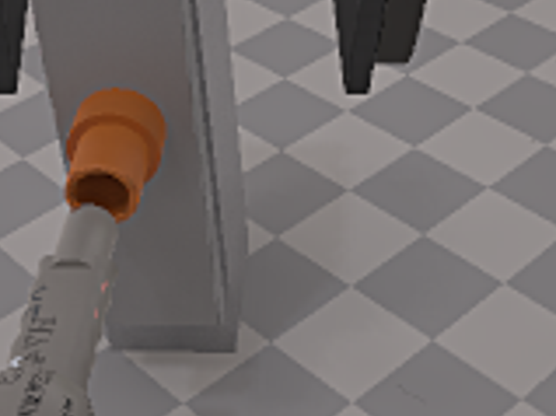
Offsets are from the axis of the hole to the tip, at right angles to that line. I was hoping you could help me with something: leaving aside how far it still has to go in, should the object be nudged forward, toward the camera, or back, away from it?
forward
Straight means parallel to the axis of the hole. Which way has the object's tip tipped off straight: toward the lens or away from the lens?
Away from the lens, by 2°.
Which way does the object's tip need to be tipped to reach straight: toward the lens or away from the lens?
Toward the lens, by 2°.
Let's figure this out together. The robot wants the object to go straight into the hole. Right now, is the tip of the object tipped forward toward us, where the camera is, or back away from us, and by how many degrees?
Back away from us, 2 degrees.
